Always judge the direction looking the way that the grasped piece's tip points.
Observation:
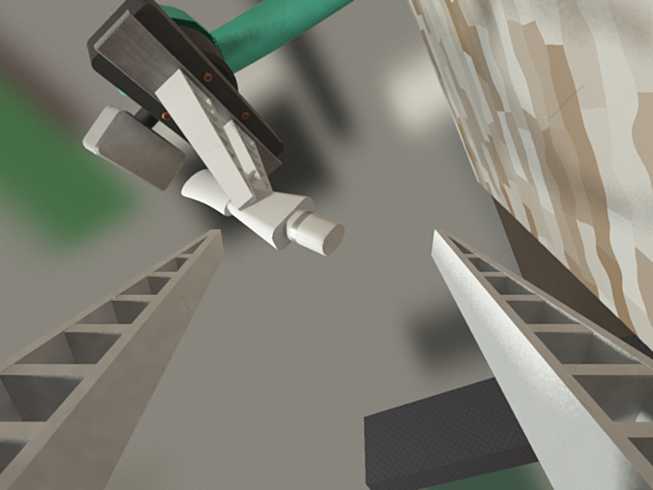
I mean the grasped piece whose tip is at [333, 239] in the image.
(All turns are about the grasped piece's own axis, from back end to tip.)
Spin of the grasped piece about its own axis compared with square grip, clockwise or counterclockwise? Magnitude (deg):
counterclockwise, 21°

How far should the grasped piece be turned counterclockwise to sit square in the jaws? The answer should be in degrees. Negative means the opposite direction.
-21
